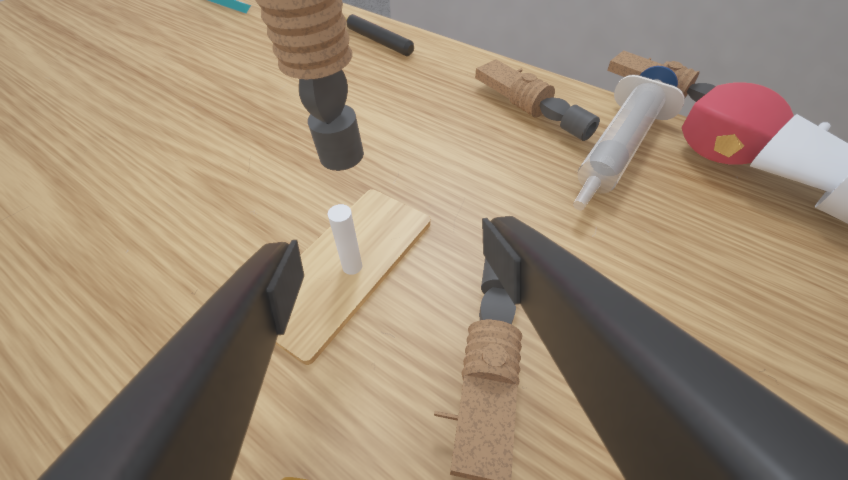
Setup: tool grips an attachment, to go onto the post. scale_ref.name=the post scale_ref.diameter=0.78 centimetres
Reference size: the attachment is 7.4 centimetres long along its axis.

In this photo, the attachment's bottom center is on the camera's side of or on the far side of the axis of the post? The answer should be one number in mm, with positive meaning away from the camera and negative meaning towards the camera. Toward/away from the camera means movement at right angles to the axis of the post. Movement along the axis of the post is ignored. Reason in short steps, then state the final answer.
Bottom at (341, 156), post at (339, 212)
Gap along the axis ≈ 22.0 mm
Pushed straight on, it lands at (352, 207)
Its miss has a component of 3.2 px away from the camera
Scale that way ≈ 2.15 px/mm
Offset = 3.2 / 2.15 = 1.5 mm
Answer: 1.5
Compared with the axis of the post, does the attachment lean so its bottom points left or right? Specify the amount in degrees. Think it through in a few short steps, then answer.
Bottom at (341, 156)
30 mm back along its center line: (316, 61)
If it were straight, that would be at (322, 59)
The difference has a component of 6.2 px left
At about 4.18 px/mm, that's 6.2 / 4.18 = 1.5 mm
Its back end leans asin(1.5 / 30) = 3° that way, so its bottom points right
Answer: Right, 3°
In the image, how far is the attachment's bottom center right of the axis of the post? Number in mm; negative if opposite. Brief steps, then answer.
Bottom at (341, 156), post at (339, 212)
Gap along the axis ≈ 22.0 mm
Pushed straight on, it lands at (352, 207)
Its miss has a component of 13.9 px right
Scale that way ≈ 3.02 px/mm
Offset = 13.9 / 3.02 = 4.6 mm
Answer: 4.6
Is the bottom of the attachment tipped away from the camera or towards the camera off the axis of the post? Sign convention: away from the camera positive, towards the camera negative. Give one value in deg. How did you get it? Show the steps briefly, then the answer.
If it were straight, the attachment would be seen about 51° from end-on
It's seen about 50° from end-on
Its back end leans 51 - 50 = 1° towards the camera, so its bottom points away from the camera
Answer: 1
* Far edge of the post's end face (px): (337, 204)
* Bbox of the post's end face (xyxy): [327, 204, 351, 221]
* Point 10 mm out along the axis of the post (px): (334, 191)
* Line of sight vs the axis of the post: 44°
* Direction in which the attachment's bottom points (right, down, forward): [0.05, 0.61, 0.79]
